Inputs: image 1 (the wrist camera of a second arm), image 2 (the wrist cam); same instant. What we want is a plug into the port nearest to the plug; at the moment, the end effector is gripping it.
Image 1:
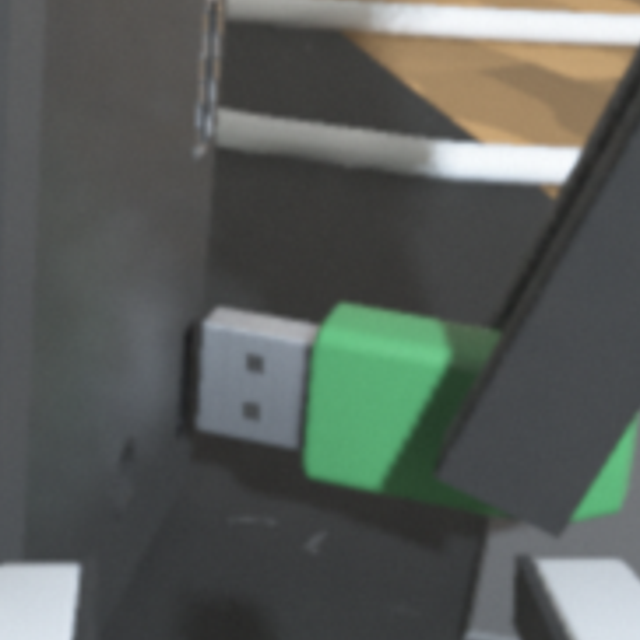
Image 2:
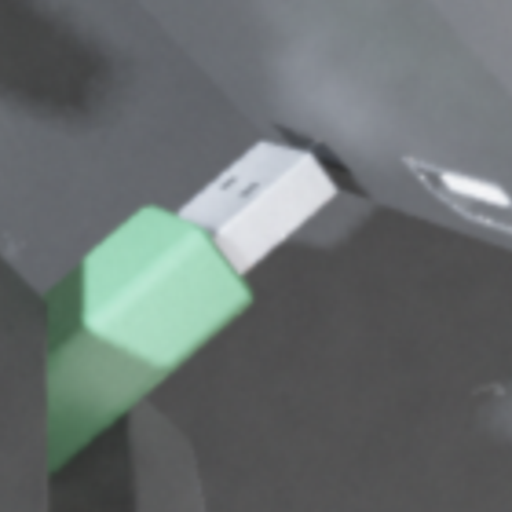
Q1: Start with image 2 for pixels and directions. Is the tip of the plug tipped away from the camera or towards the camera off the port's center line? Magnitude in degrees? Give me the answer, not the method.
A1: away, 3 degrees

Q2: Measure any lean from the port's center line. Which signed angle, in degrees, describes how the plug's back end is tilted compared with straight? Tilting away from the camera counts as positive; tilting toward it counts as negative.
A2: -3°

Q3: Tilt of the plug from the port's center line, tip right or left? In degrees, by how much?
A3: right, 6 degrees

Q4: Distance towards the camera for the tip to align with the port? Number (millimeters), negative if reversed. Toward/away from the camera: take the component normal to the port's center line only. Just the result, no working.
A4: -1.9

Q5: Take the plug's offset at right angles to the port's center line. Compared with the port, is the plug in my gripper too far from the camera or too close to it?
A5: It's too close to the camera.

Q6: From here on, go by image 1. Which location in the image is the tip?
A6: [206, 368]

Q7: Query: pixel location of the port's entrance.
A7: [184, 380]

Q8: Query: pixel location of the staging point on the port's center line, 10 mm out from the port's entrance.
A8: [281, 395]

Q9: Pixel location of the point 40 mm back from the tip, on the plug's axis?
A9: [599, 443]

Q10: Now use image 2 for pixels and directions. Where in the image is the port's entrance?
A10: [311, 148]

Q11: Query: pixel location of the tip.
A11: [299, 165]

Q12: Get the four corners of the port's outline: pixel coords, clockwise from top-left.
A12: [269, 122], [320, 137], [355, 175], [302, 157]

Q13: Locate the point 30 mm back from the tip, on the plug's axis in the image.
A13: [51, 377]

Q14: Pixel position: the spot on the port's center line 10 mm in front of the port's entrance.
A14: [236, 226]

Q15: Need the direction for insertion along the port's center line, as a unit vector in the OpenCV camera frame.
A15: [0.69, -0.72, 0.01]

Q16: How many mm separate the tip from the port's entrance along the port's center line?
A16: 2.2 mm

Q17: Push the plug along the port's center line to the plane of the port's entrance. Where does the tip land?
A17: [316, 147]

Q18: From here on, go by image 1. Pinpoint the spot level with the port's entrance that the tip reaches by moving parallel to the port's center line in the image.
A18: [185, 365]

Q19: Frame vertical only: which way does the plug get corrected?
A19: Toward the bottom

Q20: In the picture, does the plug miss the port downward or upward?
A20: It misses upward in the picture.

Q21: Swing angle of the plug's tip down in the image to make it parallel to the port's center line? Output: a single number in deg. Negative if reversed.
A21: 2

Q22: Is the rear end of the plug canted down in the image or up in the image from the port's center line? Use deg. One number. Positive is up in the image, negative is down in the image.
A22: -2
